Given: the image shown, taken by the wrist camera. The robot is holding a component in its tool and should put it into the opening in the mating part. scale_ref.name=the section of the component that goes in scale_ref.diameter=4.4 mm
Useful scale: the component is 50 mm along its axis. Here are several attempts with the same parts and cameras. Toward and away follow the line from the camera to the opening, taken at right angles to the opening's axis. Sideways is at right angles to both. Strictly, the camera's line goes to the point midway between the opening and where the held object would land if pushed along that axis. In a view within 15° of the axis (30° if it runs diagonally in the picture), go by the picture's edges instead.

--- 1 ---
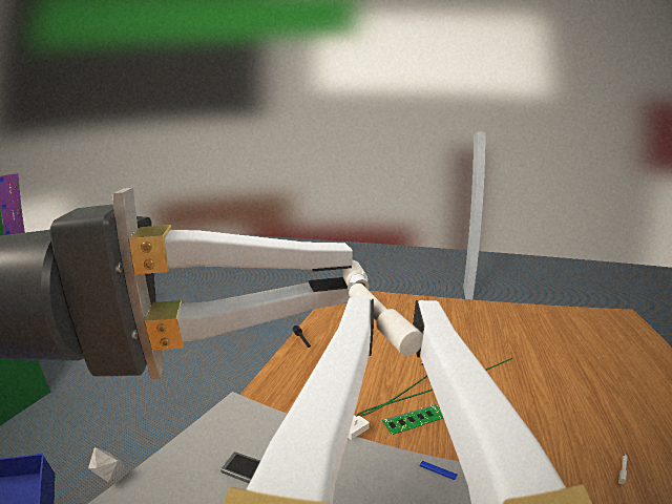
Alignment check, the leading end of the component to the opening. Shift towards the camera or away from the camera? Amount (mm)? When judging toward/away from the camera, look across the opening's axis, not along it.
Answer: 6.0 mm away

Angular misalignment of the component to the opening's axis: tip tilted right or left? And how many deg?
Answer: 10.2° left

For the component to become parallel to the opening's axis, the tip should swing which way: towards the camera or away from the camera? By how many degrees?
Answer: 5.5° away

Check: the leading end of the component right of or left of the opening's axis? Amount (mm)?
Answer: 3.6 mm left

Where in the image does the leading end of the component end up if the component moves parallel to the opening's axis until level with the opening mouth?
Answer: (348, 280)

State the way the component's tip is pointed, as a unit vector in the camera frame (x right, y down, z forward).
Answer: [-0.37, -0.30, 0.88]

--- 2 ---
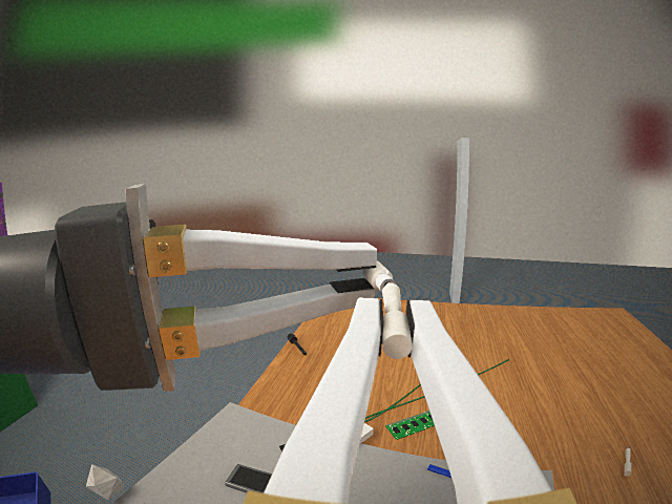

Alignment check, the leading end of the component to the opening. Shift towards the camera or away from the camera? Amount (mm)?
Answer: 0.7 mm away

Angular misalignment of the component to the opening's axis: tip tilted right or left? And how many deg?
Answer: 13.9° right

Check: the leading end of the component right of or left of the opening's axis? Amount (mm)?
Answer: 0.8 mm right

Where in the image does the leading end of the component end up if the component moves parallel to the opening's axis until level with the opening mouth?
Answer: (388, 284)

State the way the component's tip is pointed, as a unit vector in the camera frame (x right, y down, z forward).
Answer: [0.10, -0.30, 0.95]

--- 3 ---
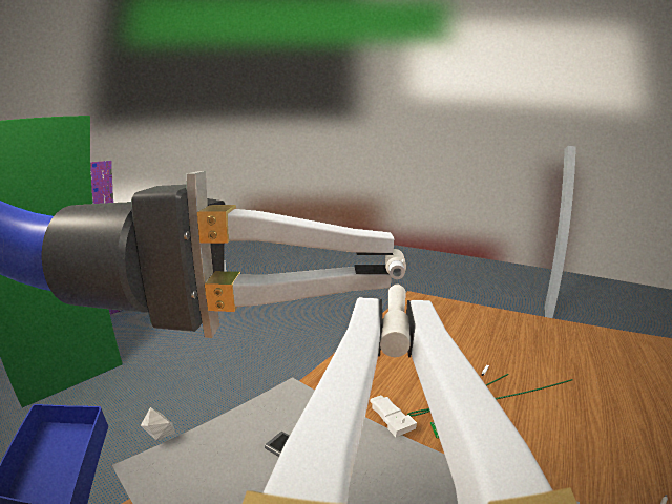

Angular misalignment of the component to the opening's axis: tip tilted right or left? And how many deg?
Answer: 4.1° right

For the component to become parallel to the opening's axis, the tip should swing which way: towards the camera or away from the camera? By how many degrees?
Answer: 2.7° towards

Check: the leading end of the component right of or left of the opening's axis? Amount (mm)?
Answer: 1.4 mm left

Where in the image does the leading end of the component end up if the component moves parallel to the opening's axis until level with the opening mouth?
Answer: (394, 272)

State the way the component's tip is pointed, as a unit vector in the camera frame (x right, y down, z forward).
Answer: [0.18, -0.27, 0.95]

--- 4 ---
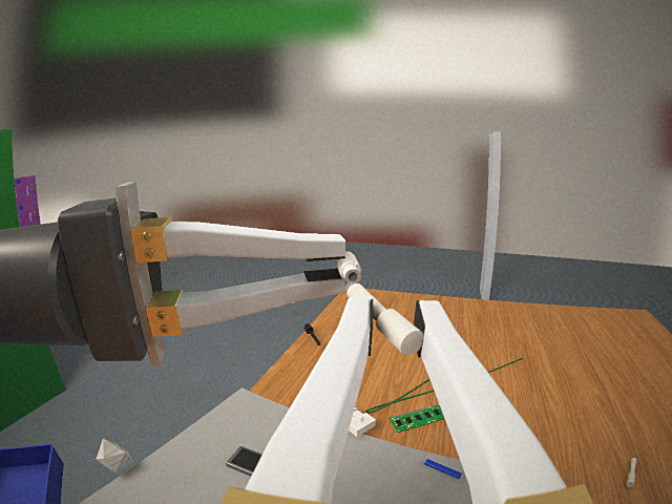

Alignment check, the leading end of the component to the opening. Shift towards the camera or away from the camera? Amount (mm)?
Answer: 1.5 mm away

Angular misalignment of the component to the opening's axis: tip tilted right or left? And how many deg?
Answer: 14.5° left

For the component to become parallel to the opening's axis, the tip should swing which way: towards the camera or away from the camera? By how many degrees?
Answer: 6.6° away

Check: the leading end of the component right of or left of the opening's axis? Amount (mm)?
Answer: 3.2 mm left

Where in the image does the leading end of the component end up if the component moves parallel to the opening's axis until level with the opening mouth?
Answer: (345, 276)

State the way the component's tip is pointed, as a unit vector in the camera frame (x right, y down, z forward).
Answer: [-0.39, -0.30, 0.87]

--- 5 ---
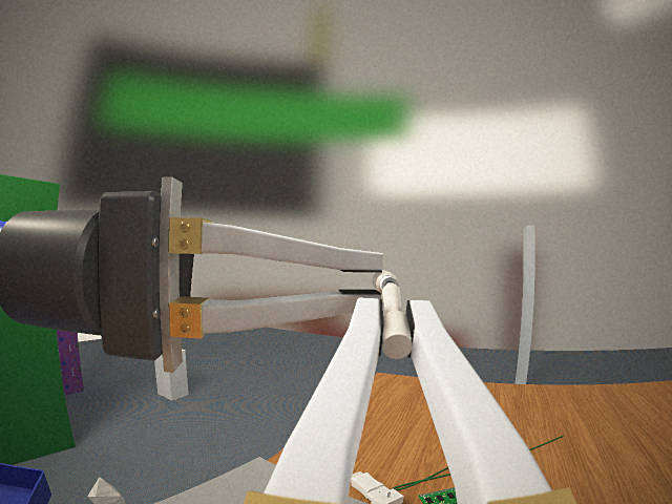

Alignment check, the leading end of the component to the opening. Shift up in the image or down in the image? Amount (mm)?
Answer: 0.1 mm up

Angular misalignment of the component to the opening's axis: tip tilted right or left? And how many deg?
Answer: 6.4° right

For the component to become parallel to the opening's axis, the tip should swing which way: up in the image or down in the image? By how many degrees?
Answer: 16.2° down

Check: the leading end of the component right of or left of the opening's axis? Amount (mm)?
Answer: 0.0 mm

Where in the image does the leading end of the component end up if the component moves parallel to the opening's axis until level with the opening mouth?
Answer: (389, 286)

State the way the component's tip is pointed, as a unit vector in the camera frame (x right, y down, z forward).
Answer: [0.10, -0.30, 0.95]

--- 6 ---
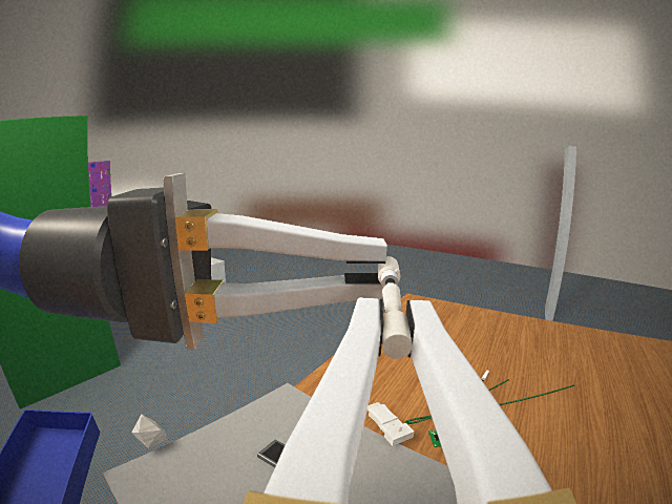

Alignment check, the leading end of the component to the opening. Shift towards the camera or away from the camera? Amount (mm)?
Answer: 0.0 mm

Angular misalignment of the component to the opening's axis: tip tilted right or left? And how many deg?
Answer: 0.0°

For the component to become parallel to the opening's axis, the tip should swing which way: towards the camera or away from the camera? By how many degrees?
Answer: 0.0°

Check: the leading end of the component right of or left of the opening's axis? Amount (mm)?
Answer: 0.0 mm

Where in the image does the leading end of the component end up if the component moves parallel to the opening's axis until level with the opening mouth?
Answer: (390, 282)

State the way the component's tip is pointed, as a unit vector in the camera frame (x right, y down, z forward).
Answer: [0.10, -0.30, 0.95]

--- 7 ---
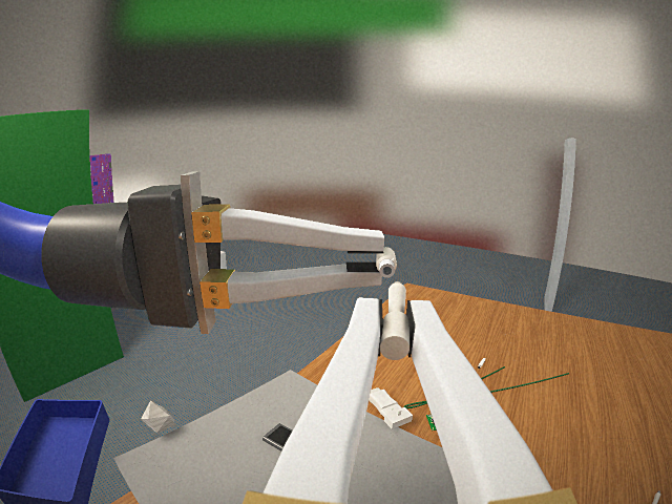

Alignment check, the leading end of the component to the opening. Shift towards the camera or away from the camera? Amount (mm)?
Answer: 1.7 mm away

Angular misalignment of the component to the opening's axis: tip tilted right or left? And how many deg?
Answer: 4.5° right

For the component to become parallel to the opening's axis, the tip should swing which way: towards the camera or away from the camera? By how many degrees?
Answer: 1.0° towards

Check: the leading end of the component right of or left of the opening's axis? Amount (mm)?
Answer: 4.0 mm right

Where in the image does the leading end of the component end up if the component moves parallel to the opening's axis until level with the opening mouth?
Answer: (394, 266)

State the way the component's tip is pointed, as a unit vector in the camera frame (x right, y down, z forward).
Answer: [0.18, -0.32, 0.93]

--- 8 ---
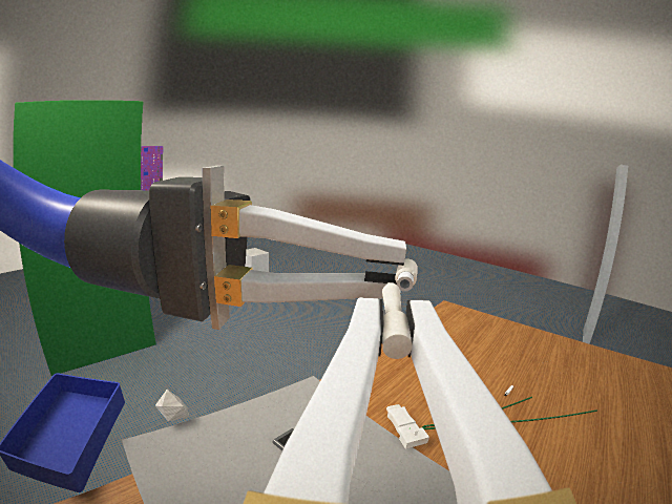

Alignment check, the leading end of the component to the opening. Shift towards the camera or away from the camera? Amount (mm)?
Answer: 1.7 mm away

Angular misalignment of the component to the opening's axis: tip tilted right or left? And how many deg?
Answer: 8.9° left

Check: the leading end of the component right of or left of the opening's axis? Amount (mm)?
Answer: 6.4 mm left

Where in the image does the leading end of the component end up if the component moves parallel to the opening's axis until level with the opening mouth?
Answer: (392, 278)

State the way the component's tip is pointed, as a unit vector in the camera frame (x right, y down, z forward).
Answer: [0.10, -0.30, 0.95]
